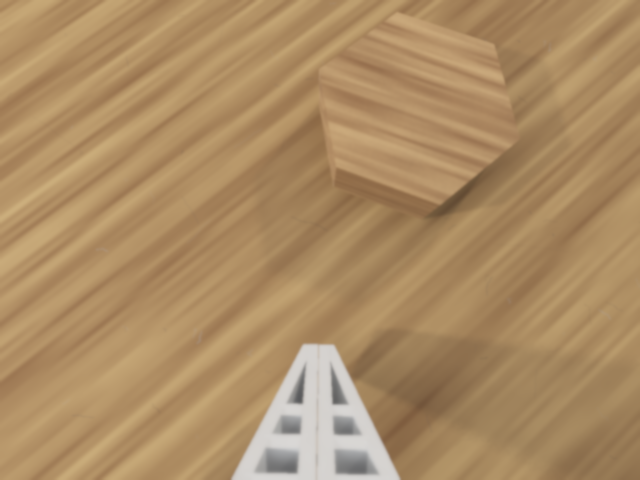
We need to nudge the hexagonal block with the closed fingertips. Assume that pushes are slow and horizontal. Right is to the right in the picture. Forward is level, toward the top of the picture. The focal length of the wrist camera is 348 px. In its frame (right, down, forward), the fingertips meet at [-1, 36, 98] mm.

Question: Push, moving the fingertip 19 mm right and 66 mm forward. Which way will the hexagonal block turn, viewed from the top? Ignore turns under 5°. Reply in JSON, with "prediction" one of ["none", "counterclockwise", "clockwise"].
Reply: {"prediction": "clockwise"}
